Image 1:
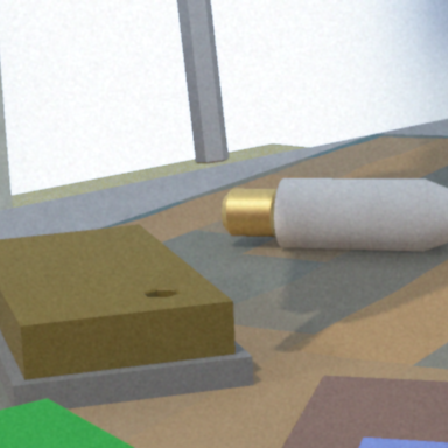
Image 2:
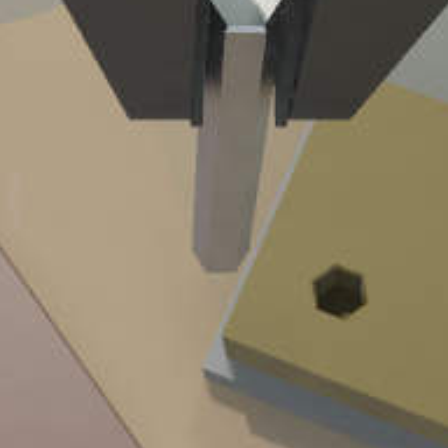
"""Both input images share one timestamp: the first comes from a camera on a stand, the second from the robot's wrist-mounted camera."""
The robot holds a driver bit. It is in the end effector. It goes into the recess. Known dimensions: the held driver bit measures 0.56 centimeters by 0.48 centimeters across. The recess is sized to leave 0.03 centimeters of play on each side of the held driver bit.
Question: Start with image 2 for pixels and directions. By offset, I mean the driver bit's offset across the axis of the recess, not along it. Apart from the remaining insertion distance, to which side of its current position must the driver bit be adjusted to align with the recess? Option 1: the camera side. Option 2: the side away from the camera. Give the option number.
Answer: 2
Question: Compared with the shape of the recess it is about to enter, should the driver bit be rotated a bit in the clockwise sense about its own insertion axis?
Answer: Yes
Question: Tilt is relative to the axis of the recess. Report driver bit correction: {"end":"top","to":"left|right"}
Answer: {"end":"top","to":"left"}
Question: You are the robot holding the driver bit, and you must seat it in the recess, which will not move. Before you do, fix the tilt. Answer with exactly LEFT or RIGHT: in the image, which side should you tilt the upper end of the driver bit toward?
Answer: LEFT
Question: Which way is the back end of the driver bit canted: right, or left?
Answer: It's canted right.
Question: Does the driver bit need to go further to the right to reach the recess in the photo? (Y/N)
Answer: Y
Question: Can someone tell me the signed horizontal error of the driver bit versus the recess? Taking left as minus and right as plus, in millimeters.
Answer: -12.0 mm
